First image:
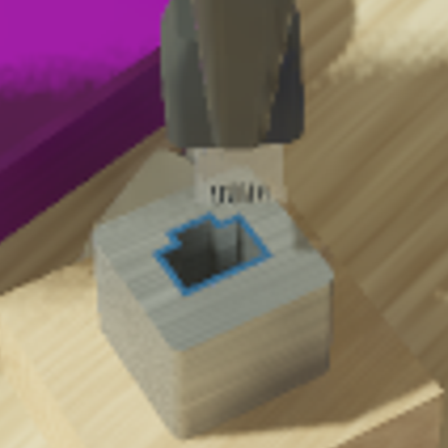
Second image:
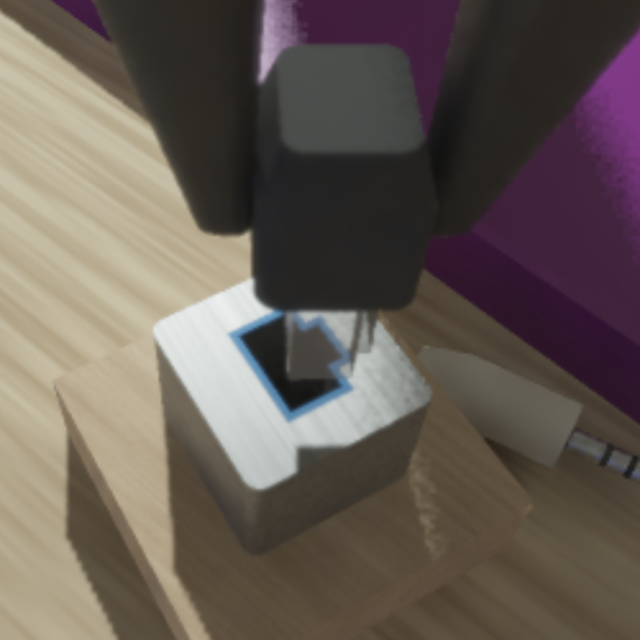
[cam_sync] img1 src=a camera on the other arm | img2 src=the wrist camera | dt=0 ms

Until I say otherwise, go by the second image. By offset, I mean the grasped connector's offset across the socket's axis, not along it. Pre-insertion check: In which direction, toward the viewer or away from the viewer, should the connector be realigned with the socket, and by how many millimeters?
Away from the viewer, 4 mm
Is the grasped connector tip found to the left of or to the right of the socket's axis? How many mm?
right, 3 mm
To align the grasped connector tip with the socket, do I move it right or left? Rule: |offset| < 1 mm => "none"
left
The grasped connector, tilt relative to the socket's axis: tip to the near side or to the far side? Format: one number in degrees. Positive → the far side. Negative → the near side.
-3
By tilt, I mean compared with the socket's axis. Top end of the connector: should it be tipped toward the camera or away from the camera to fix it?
toward
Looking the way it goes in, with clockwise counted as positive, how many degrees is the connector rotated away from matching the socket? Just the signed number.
+29
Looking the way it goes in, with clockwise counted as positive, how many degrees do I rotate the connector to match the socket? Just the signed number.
-29
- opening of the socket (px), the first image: [212, 254]
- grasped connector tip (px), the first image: [240, 186]
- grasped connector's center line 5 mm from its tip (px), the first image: [238, 160]
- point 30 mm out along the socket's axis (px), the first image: [210, 100]
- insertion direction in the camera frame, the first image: [-0.01, 0.75, 0.67]
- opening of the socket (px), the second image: [289, 360]
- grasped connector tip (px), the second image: [315, 335]
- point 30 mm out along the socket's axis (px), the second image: [305, 190]
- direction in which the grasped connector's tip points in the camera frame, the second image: [0.01, 0.61, 0.79]
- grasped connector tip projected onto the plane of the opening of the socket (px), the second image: [308, 389]
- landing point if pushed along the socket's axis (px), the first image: [240, 242]
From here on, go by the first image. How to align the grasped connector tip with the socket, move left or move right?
left
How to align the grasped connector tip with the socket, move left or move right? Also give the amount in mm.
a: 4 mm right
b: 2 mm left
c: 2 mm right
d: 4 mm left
d
